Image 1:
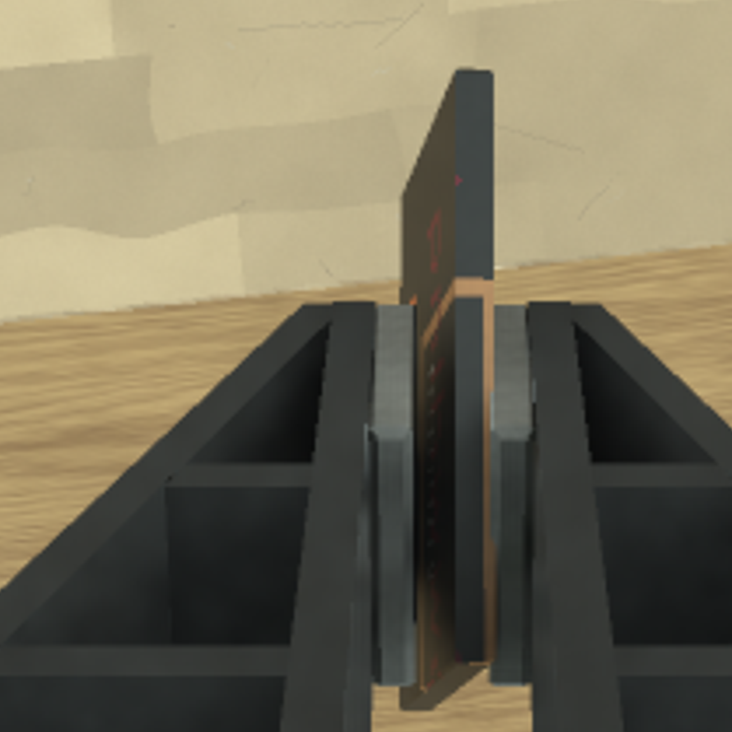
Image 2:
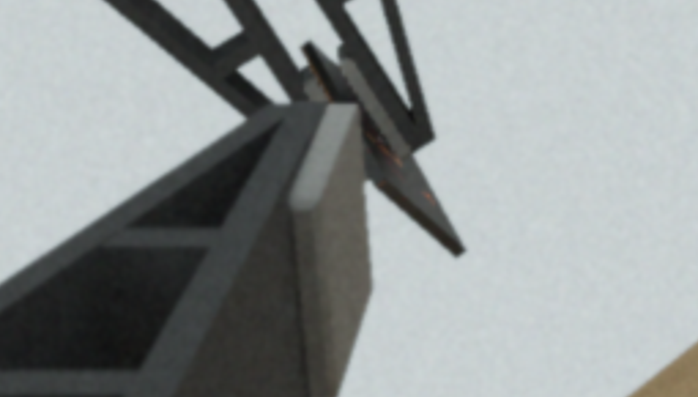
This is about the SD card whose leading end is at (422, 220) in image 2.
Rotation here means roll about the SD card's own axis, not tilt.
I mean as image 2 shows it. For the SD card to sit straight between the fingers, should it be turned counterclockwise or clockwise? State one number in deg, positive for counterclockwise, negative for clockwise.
-8.0
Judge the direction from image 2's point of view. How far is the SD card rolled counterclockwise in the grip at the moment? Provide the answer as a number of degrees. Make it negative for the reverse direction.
8.0
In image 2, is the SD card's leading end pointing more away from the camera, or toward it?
Toward
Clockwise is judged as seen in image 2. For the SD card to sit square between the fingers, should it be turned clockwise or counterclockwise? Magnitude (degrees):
Clockwise, 8.0°
